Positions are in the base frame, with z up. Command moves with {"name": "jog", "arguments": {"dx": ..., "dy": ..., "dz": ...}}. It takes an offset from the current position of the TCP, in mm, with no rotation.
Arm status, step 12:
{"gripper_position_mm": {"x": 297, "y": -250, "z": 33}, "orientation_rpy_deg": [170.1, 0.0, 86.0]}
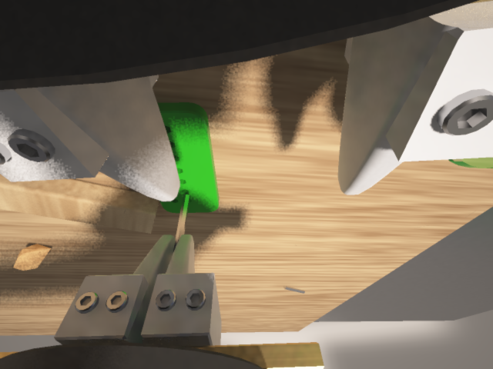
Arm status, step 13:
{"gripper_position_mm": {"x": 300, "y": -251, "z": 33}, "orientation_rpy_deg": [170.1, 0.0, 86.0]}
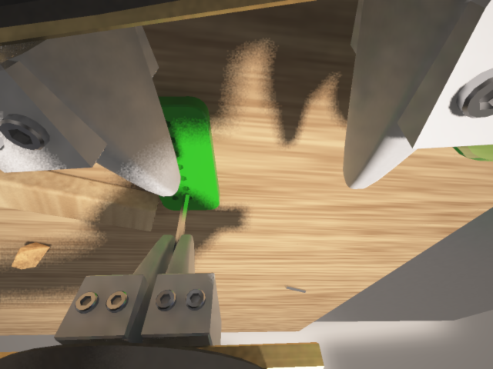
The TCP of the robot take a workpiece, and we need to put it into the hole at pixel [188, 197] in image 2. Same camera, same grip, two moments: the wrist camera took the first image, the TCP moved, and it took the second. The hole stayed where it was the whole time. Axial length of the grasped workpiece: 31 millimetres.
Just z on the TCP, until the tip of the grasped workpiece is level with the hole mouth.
{"name": "jog", "arguments": {"dx": 0, "dy": 0, "dz": -2}}
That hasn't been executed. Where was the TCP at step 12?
{"x": 297, "y": -250, "z": 33}
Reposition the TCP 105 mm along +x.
{"name": "jog", "arguments": {"dx": 105, "dy": 0, "dz": 0}}
